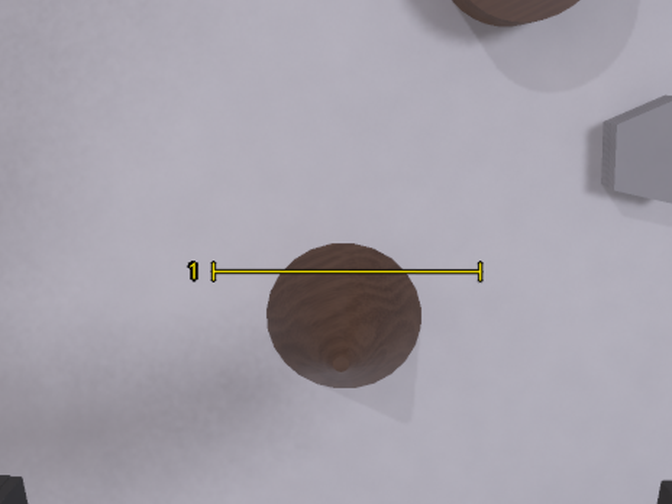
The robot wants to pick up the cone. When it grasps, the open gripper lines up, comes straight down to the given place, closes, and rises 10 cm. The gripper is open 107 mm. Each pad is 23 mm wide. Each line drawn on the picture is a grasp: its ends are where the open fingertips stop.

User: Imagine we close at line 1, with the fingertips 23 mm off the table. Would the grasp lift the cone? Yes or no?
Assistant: No
